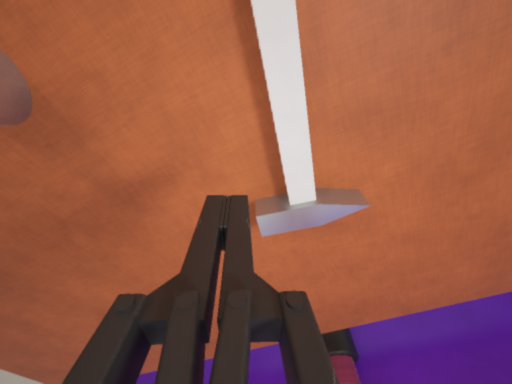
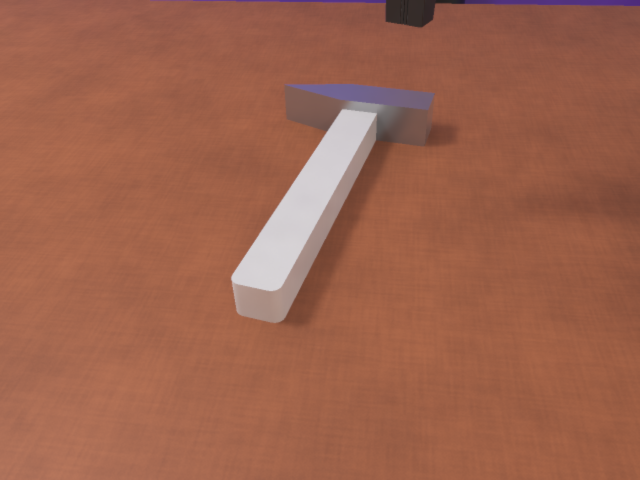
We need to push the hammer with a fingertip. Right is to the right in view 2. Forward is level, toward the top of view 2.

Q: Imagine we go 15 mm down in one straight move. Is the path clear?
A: Yes.
